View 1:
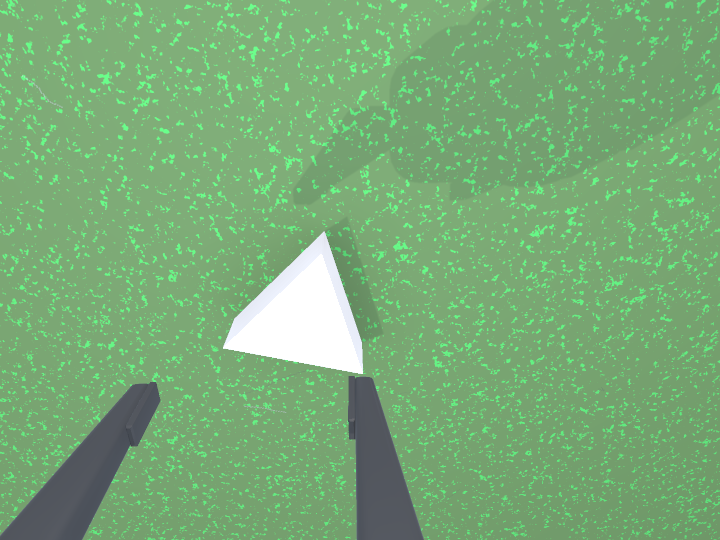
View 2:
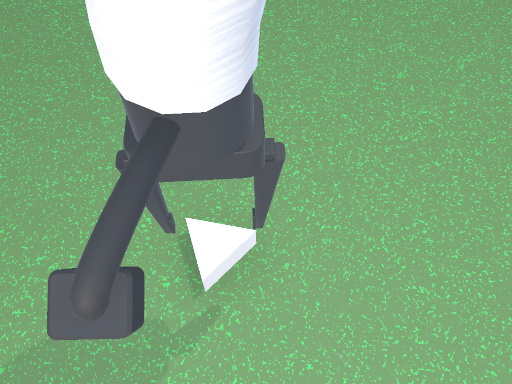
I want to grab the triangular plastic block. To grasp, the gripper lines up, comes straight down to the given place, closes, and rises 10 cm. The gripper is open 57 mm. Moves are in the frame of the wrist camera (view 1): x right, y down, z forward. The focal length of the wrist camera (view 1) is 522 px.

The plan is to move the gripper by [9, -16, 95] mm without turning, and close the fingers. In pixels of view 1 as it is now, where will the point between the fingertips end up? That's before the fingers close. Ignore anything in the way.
[312, 309]

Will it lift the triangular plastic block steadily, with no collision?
No
